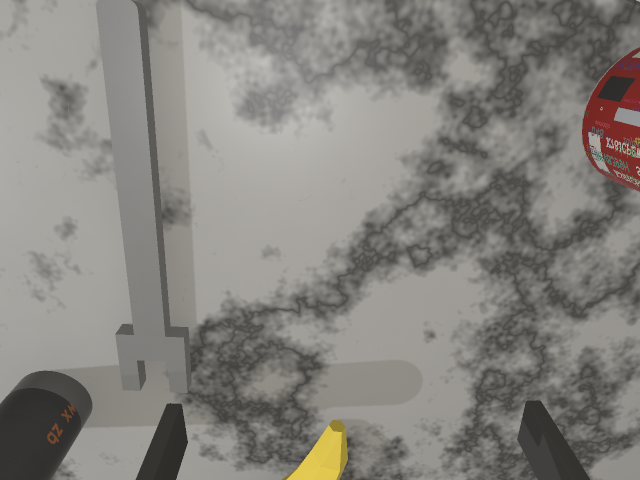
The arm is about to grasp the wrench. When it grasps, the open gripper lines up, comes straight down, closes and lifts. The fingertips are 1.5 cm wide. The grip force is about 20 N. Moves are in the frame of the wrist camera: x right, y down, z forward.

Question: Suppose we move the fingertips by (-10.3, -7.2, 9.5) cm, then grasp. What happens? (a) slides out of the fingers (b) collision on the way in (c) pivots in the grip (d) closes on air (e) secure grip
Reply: e

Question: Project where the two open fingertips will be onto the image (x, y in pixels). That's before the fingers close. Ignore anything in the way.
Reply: (32, 197) and (224, 196)

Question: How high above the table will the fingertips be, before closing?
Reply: 0.6 cm

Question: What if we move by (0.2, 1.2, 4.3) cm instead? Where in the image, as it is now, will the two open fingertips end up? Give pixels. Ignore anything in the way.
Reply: (225, 407) and (474, 405)

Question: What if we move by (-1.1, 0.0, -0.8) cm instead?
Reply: (133, 433) and (489, 430)

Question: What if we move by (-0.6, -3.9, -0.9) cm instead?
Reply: (153, 286) and (512, 284)

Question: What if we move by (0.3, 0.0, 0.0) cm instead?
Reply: (196, 421) and (530, 418)

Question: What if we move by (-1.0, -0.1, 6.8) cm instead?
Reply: (209, 355) and (427, 354)

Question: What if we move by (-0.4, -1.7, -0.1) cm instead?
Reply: (170, 361) and (506, 358)

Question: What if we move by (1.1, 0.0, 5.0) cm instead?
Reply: (252, 371) and (492, 369)
